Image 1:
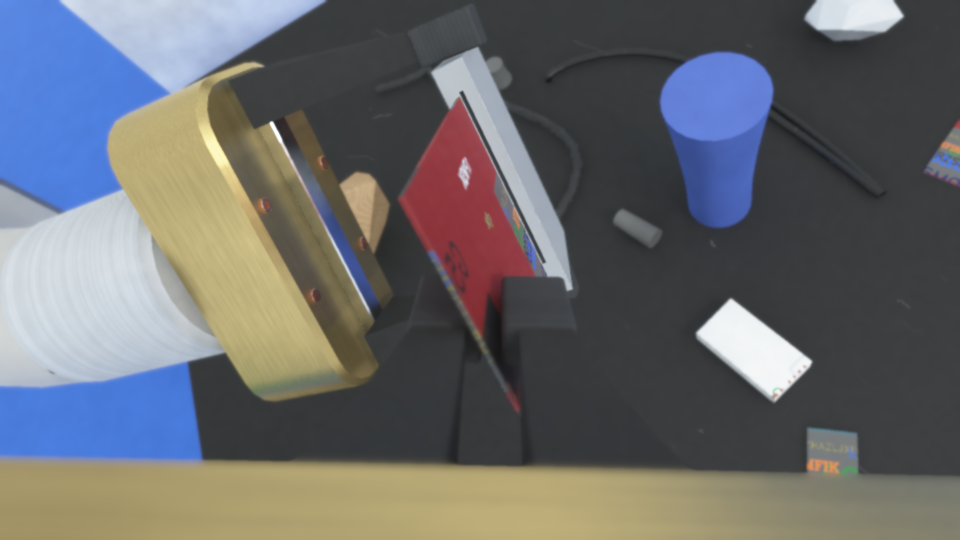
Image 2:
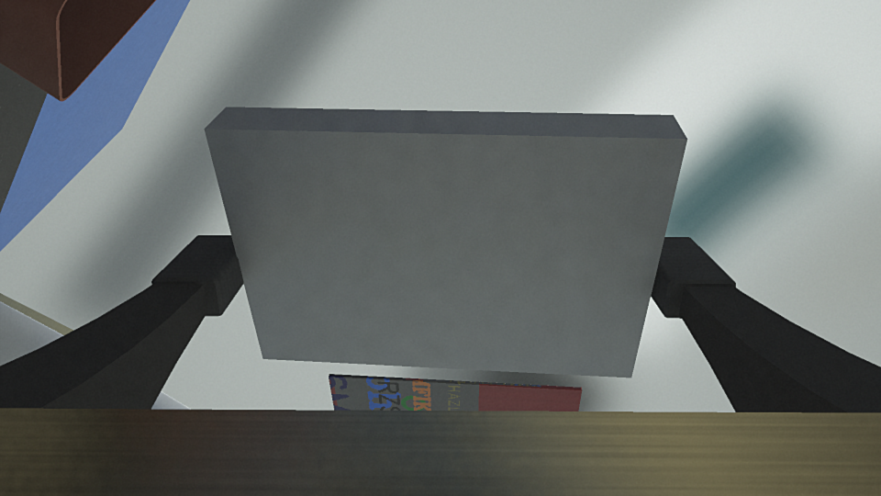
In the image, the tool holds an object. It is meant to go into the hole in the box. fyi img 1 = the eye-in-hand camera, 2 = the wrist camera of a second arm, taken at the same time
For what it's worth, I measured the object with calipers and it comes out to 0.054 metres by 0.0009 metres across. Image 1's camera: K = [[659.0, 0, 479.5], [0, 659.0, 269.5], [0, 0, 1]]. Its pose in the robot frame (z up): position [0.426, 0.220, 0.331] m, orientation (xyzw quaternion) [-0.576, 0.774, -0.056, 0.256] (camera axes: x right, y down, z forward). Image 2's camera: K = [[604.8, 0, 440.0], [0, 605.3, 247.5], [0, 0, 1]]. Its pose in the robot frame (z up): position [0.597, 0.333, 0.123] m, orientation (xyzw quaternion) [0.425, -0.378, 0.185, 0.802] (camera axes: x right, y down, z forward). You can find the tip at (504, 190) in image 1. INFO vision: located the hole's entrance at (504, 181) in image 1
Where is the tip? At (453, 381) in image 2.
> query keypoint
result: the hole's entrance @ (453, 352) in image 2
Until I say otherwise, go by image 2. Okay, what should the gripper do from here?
It's lined up and straight, so push it straight in.
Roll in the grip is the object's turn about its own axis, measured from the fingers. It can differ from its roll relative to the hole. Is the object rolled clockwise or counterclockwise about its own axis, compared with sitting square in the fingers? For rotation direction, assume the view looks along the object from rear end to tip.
counterclockwise
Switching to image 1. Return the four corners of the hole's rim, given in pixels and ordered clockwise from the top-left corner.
(460, 96), (464, 94), (544, 259), (541, 260)
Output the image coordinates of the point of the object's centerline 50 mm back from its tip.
(497, 263)
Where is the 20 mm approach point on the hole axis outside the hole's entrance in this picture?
(502, 203)
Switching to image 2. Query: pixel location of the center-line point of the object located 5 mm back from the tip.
(453, 397)
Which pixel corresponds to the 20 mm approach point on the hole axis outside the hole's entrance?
(453, 416)
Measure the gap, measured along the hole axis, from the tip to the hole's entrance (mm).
9 mm
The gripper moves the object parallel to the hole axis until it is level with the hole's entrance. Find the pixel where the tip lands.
(453, 351)
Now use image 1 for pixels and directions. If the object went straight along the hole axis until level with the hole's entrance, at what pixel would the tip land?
(505, 181)
